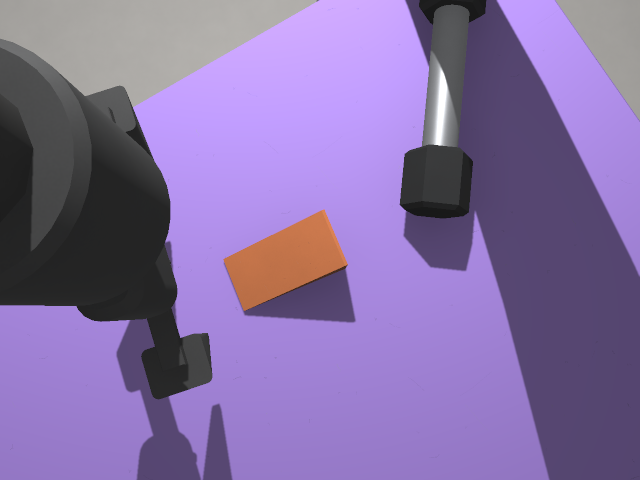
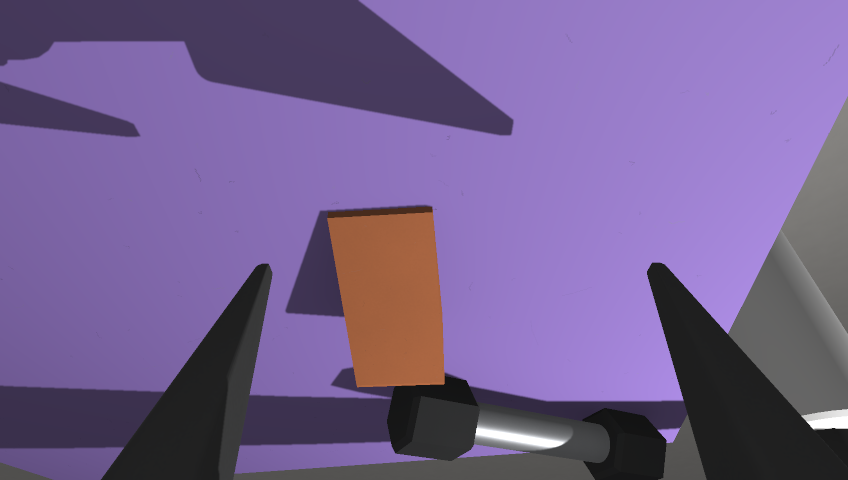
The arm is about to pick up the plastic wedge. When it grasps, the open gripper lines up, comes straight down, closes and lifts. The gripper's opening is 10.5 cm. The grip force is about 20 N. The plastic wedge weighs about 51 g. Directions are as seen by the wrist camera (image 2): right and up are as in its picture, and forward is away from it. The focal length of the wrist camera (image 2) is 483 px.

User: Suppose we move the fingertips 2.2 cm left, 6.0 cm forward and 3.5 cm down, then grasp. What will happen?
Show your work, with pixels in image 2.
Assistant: Open fingertips: [262, 346] and [524, 345]
Their height above the table: 3.1 cm
Way in: clear.
Between the pads: nothing. They close 0.6 cm short of it.
Answer: The fingers miss it, and close on air.
